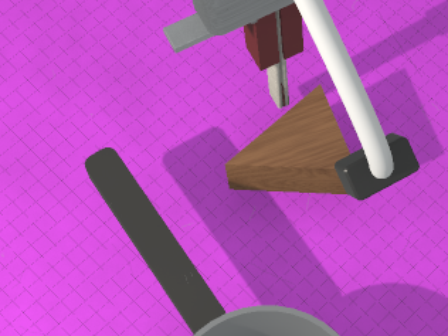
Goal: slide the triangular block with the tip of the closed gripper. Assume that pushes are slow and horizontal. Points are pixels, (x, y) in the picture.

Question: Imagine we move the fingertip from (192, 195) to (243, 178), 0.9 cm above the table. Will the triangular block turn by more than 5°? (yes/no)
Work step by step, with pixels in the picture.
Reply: In the picture, it goes mostly right.
The center of mass is at (301, 151). Projected to the push's height, it's at (302, 158).
The push's line passes through the center of mass.
Pushing right, through the center of mass, slides it with almost no turn.
Answer: no
